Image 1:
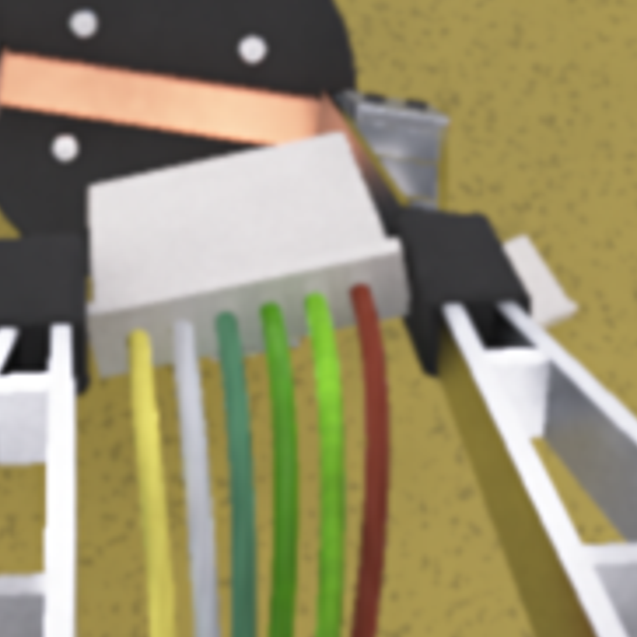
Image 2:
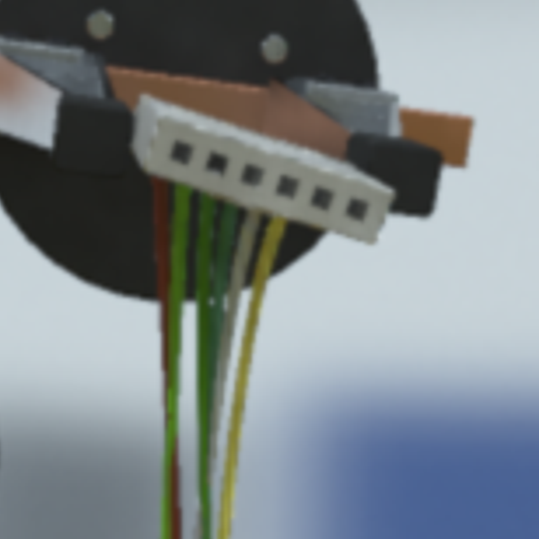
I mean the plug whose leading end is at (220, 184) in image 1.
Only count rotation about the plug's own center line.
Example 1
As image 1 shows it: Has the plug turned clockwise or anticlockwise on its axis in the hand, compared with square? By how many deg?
11 deg anticlockwise
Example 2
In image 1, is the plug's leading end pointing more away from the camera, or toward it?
Away
